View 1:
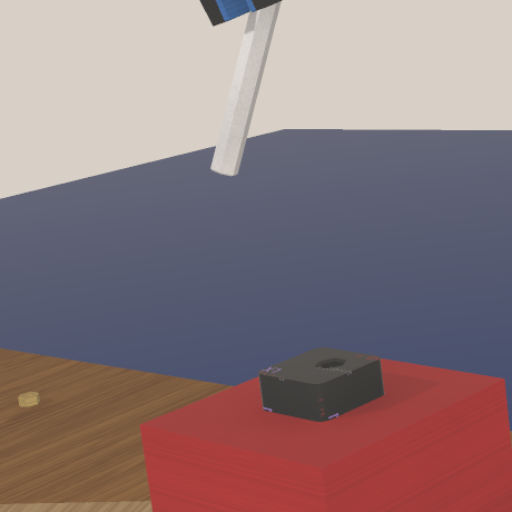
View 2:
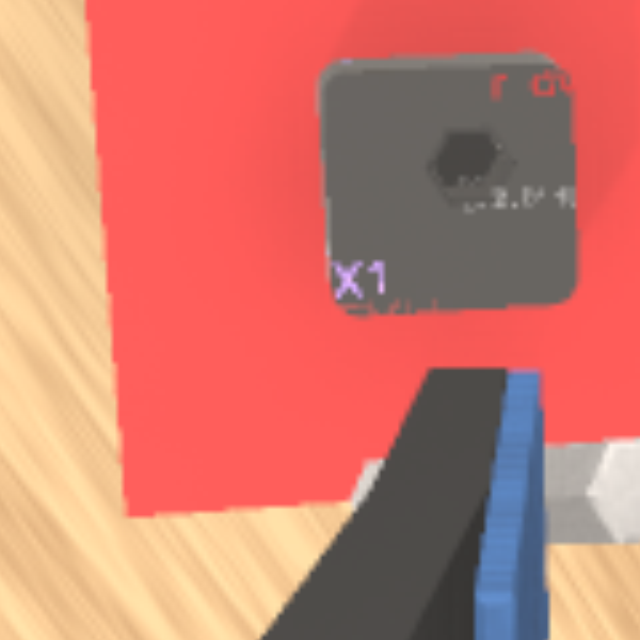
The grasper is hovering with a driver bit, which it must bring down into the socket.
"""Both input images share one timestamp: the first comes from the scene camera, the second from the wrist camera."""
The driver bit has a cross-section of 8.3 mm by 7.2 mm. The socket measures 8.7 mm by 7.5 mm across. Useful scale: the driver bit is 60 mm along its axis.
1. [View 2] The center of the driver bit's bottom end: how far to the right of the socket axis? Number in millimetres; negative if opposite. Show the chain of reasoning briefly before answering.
Tip at [391, 498], socket at [470, 166]
Gap along the axis ≈ 63.5 mm
Pushed straight in, it lands at [353, 343]
Its miss has a component of 121.8 px to the left
Scale that way ≈ 8.68 px/mm
Offset = 121.8 / 8.68 = 14.0 mm
Answer: -14.0
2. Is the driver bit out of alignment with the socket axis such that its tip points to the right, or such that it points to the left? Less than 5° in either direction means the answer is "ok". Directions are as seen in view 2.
Left
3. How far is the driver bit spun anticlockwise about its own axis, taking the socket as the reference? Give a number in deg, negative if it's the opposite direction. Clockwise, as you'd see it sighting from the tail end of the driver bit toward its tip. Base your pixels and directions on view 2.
0
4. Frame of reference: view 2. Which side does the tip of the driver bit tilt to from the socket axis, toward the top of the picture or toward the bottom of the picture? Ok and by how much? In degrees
Down, 16°
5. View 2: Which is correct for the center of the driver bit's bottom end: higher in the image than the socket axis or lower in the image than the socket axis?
Lower
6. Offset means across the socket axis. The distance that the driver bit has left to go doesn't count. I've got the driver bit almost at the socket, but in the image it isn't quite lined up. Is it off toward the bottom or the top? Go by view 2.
bottom
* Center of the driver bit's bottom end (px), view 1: [223, 172]
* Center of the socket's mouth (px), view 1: [330, 363]
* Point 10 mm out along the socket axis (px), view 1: [326, 332]
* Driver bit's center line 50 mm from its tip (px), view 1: [264, 9]
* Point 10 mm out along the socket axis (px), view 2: [479, 180]
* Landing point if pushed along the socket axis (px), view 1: [250, 376]
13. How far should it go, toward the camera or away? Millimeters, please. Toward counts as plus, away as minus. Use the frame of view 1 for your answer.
-2.1 mm
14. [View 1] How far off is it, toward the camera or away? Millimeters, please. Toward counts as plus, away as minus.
+2.1 mm
